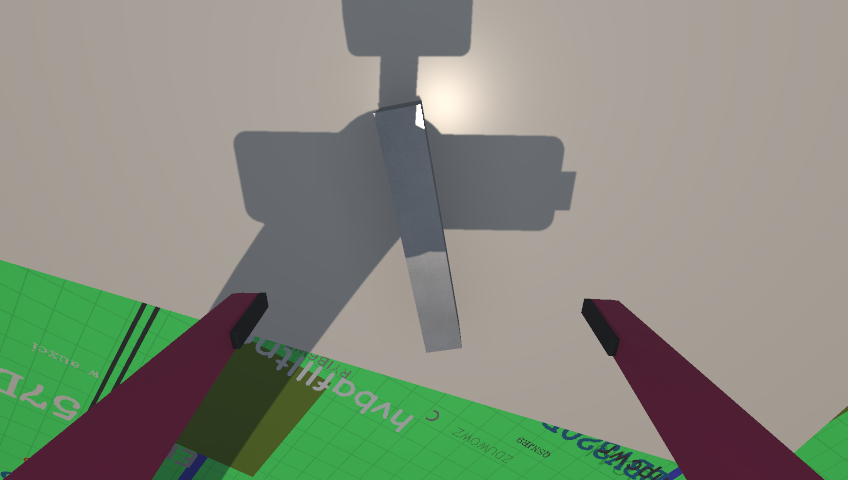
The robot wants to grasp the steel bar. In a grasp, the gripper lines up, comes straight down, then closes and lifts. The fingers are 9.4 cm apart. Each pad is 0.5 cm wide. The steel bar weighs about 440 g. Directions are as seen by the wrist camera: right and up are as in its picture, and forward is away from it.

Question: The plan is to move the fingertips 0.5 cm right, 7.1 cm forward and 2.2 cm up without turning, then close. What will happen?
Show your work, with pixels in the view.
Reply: Open fingertips: (338, 230) and (531, 233)
Their height above the table: 1.1 cm
Way in: clear.
The fingers overlap it by 1.4 cm from their tips.
Width at the pads: 1.9 cm
Once gripped, the pads press on it about 10° from head-on.
Weight: about 440 g
Center of mass: (424, 235), 0.1 cm horizontally from the middle of where it's gripped
The pads can hold that.
Answer: It's held firmly, and lifts cleanly.

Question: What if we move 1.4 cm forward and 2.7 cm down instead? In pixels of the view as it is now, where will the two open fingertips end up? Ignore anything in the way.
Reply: (285, 374) and (564, 379)

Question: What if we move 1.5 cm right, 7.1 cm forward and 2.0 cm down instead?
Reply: (358, 316) and (551, 320)

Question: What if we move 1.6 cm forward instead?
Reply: (287, 290) and (562, 295)

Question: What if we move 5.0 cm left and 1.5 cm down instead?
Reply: (100, 350) and (413, 356)

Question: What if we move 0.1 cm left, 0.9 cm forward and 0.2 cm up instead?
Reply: (277, 290) and (567, 295)

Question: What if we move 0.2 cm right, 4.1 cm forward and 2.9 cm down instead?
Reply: (313, 354) and (544, 358)

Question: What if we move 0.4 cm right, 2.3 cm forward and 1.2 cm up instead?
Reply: (306, 254) and (567, 259)
